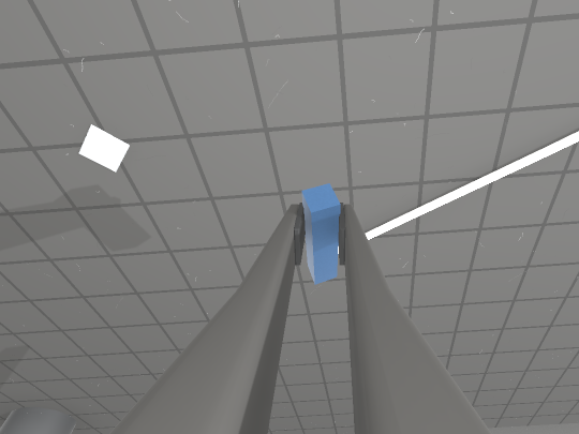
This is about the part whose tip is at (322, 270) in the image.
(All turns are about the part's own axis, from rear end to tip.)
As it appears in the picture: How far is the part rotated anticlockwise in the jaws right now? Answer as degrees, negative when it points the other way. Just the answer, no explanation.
+21
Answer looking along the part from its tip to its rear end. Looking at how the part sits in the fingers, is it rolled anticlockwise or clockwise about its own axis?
Clockwise
